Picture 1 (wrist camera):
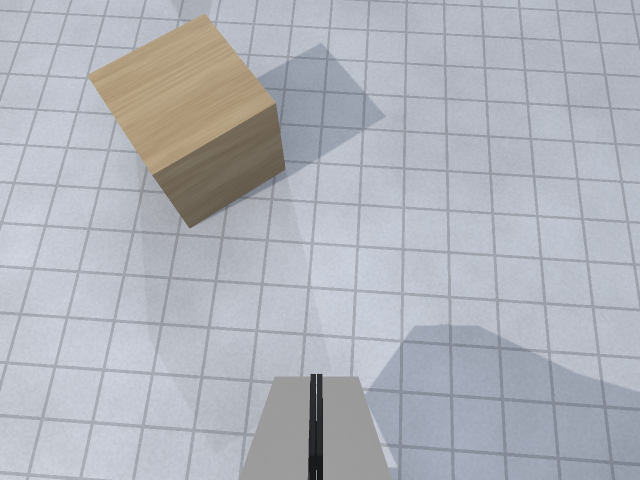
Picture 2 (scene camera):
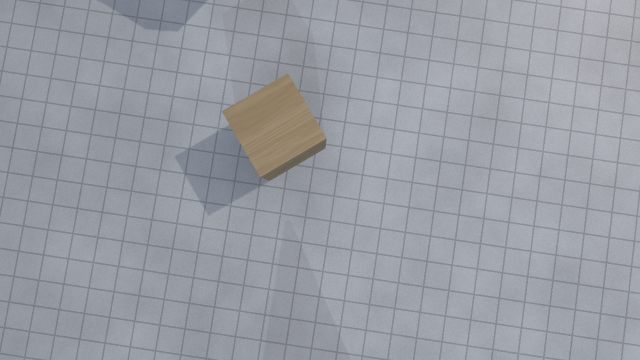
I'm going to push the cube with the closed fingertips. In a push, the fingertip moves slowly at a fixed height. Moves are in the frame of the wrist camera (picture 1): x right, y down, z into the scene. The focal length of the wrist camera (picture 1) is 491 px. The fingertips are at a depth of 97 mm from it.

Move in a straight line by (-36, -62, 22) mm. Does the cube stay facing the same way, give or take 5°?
No

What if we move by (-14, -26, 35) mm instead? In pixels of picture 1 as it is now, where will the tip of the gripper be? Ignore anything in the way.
(265, 265)

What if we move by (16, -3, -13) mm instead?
(410, 412)

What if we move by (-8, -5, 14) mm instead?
(282, 360)

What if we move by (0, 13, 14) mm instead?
(317, 439)

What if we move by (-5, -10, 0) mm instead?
(291, 352)
